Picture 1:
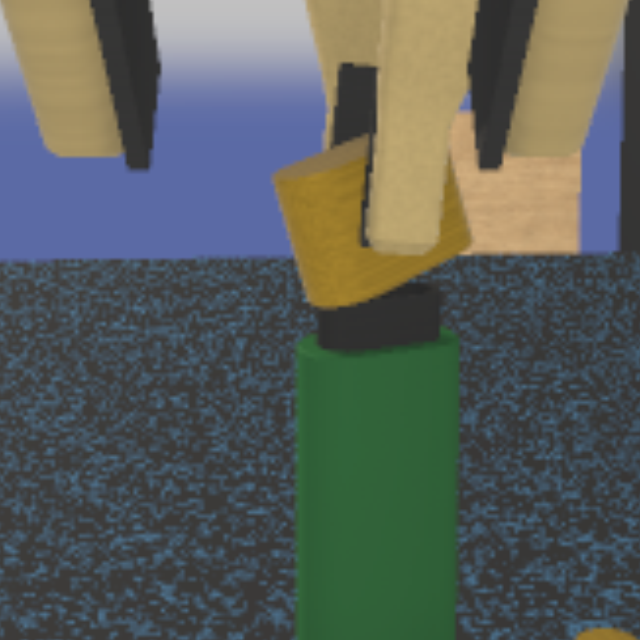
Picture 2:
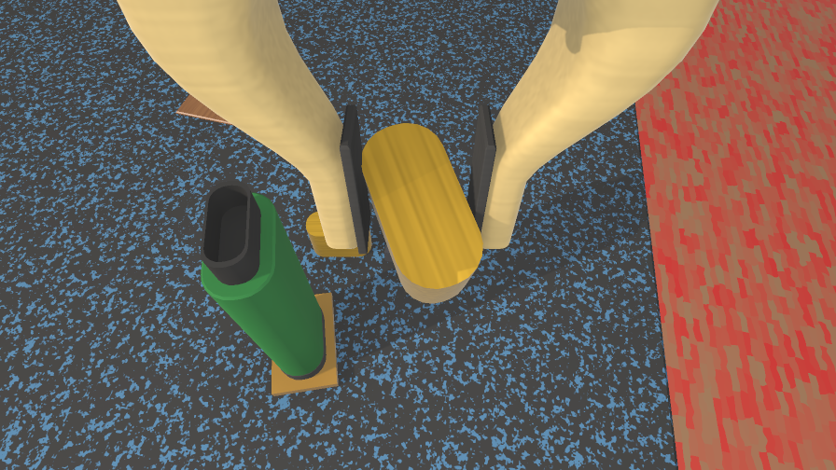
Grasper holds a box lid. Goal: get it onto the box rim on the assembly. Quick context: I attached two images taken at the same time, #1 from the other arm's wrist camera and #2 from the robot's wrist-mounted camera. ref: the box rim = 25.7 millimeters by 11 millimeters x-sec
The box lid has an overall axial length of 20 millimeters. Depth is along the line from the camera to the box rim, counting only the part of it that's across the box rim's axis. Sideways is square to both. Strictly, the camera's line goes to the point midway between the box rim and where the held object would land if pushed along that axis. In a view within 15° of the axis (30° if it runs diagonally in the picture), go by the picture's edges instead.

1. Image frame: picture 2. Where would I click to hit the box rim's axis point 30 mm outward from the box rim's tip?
[170, 134]
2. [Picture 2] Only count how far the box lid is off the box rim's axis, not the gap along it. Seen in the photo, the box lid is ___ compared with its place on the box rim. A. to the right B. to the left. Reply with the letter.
A
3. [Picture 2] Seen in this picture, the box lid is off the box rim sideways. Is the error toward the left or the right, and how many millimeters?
Toward the right, 39 mm
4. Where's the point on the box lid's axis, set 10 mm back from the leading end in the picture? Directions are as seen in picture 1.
[375, 208]
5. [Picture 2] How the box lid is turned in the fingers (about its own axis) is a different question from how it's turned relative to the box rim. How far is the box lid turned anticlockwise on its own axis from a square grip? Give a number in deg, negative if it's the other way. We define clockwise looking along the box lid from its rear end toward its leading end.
20.6
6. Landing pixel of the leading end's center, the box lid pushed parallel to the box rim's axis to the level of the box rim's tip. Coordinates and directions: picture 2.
[418, 269]
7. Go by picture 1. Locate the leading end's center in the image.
[392, 270]
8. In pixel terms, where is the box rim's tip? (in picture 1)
[378, 291]
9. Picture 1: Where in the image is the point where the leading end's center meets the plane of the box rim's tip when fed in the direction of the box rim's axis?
[391, 371]
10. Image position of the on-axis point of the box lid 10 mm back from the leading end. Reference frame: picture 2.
[420, 219]
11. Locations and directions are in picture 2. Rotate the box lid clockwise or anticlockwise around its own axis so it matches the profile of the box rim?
Clockwise
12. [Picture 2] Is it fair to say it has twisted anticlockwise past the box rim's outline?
Yes
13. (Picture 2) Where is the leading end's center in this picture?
[419, 234]
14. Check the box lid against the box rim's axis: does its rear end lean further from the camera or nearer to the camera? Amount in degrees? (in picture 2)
14.3° nearer
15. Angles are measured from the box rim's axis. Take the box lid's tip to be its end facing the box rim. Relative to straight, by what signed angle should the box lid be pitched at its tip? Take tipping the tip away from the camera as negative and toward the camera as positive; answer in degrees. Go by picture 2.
+14.3°
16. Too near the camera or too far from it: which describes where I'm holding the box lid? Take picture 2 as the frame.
Too near the camera.
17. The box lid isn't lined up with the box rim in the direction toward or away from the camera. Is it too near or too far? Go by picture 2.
Too near
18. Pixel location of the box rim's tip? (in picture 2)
[226, 221]
